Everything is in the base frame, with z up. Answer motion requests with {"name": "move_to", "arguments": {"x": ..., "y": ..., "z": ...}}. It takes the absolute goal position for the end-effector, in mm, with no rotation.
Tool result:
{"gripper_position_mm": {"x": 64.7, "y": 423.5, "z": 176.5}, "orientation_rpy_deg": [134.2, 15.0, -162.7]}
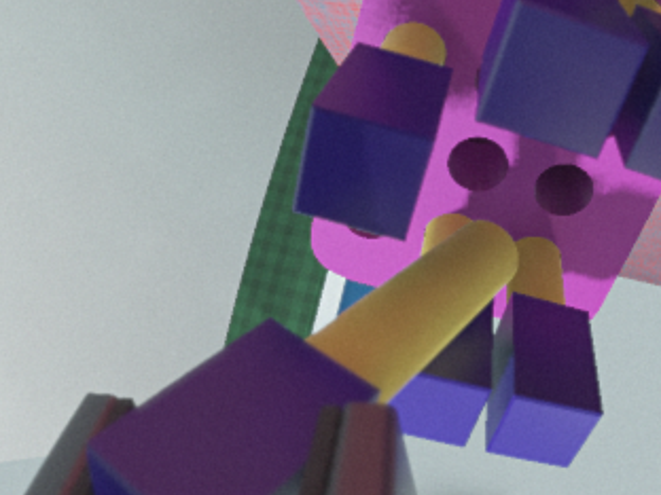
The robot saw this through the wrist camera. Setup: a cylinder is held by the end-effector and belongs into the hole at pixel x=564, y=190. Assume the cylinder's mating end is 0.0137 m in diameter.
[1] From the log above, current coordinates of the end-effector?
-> {"x": 64.7, "y": 423.5, "z": 176.5}

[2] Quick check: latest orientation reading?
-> [134.2, 15.0, -162.7]

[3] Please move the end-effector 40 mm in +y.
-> {"name": "move_to", "arguments": {"x": 64.7, "y": 463.5, "z": 176.5}}
